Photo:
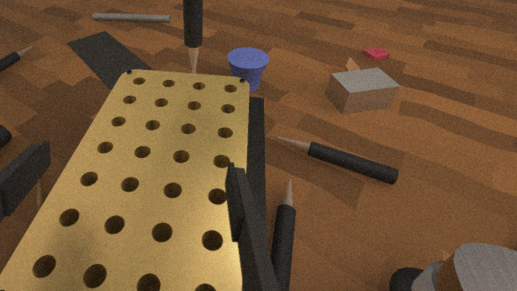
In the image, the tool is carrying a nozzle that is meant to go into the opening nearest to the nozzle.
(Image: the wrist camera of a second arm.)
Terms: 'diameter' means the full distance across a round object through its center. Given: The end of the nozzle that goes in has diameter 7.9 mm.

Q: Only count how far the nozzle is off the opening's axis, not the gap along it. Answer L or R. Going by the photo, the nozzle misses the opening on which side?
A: L
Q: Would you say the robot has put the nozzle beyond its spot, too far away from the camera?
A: Yes
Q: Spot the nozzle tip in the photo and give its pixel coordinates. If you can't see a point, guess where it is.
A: (193, 75)
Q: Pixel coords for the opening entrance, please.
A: (198, 85)
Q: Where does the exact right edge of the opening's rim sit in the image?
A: (205, 85)
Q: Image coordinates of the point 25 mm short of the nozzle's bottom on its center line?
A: (193, 45)
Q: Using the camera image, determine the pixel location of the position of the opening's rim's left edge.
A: (192, 86)
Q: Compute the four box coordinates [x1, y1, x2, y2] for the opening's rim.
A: [192, 82, 205, 89]
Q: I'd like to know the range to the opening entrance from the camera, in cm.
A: 22.9 cm
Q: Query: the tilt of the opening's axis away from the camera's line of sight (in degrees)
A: 54
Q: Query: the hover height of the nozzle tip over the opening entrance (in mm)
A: 7.5
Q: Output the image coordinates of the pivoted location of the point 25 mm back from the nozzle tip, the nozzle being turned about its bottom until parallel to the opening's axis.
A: (193, 44)
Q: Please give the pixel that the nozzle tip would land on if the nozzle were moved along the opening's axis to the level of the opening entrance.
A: (194, 84)
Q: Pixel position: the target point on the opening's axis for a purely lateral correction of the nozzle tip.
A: (198, 77)
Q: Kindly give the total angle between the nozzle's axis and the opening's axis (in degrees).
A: 2
